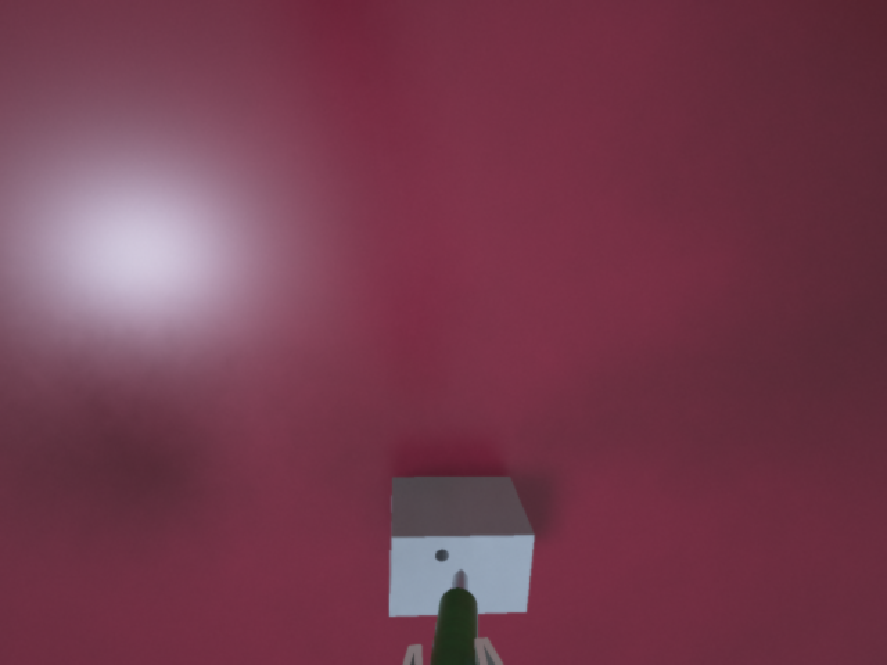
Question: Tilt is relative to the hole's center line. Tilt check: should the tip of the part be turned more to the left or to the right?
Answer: left
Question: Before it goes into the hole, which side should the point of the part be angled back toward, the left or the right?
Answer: It should be angled back toward the left.
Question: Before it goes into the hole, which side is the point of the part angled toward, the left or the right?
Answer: It's angled toward the right.
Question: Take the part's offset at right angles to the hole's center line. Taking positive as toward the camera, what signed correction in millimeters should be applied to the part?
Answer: -12 mm
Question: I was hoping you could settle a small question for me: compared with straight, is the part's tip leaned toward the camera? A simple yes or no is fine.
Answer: No
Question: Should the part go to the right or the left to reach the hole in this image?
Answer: The left
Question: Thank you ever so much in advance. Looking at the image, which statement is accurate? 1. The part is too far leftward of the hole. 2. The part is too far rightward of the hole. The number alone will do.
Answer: 2
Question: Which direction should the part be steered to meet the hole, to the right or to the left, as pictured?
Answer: It should be steered to the left.
